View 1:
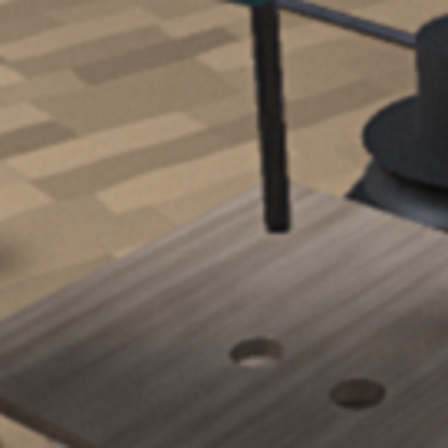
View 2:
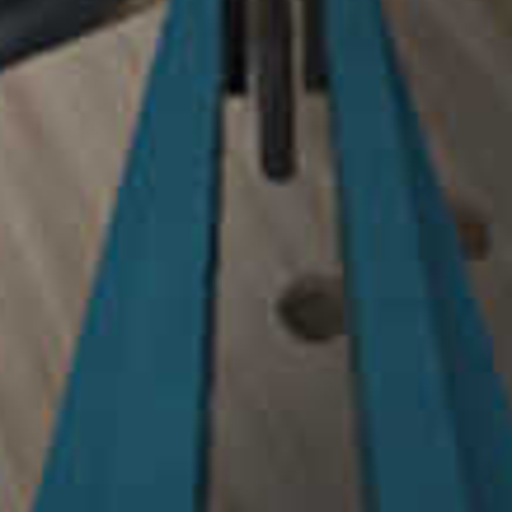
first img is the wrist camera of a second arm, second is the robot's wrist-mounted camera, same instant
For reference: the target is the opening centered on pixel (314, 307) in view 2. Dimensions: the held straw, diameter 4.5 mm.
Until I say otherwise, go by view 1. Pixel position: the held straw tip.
[278, 228]

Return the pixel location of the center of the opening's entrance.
[257, 352]

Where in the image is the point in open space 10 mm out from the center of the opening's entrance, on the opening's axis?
[253, 300]

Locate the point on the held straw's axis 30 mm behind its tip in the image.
[267, 56]

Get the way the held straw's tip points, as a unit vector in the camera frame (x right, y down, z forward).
[0.03, 0.85, 0.52]

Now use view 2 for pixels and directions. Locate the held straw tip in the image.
[277, 167]

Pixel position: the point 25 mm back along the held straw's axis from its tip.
[274, 34]

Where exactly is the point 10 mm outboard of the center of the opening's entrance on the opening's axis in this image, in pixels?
[315, 263]

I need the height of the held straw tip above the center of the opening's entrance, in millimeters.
19.8 mm

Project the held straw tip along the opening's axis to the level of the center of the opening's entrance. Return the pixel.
[279, 258]

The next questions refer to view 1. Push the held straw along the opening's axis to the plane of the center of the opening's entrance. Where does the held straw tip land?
[285, 331]

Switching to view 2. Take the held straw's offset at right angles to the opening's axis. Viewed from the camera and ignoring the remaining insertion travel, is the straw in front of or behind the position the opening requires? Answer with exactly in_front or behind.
behind

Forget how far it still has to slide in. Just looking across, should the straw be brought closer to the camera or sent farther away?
closer

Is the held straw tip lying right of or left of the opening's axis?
Left

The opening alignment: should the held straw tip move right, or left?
Right

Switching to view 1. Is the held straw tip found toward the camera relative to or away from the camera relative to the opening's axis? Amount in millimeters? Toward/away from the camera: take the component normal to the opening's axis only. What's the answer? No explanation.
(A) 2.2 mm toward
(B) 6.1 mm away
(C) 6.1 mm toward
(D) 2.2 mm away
B

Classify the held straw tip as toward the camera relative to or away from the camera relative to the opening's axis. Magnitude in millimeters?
Away, 6.1 mm
